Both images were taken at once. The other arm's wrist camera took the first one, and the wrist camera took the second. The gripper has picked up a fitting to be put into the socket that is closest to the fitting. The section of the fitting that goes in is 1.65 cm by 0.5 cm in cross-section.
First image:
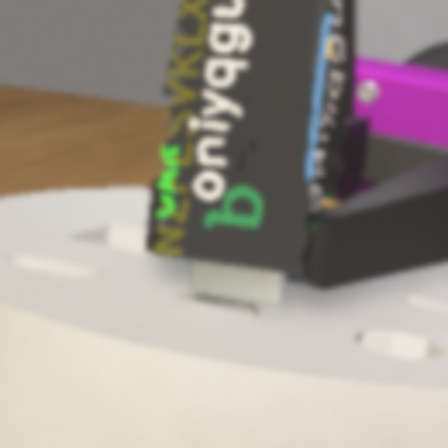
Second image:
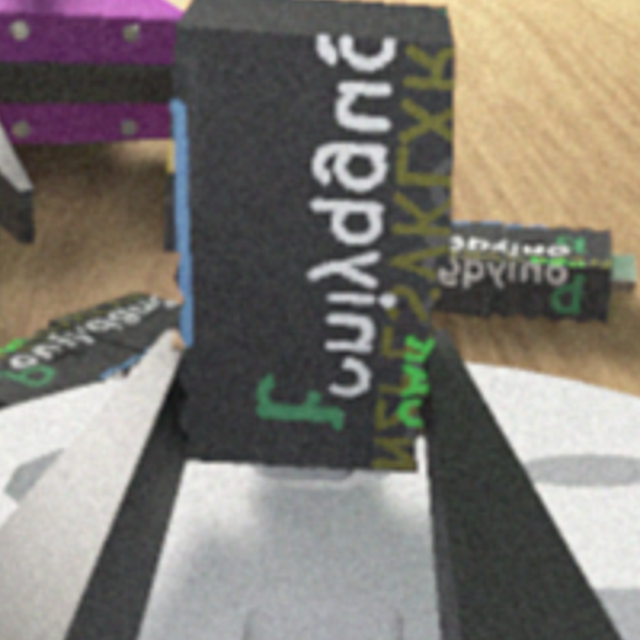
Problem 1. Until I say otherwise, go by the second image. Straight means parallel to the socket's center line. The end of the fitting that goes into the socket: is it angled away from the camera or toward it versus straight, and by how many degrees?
Away from the camera, 8°
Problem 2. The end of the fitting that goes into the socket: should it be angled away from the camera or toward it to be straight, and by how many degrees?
Toward the camera, 8°
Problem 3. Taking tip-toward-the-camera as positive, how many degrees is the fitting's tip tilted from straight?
-8 degrees
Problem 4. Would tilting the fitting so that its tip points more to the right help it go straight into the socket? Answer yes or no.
yes
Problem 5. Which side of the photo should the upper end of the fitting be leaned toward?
The left.
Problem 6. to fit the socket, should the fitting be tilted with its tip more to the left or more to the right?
right
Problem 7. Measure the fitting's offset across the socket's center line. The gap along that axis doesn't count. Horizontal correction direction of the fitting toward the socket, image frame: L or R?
R
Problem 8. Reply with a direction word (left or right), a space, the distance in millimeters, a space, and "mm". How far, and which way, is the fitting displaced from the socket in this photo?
left 3 mm
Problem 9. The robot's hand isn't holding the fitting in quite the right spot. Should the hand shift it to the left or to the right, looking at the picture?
It should shift it to the right.
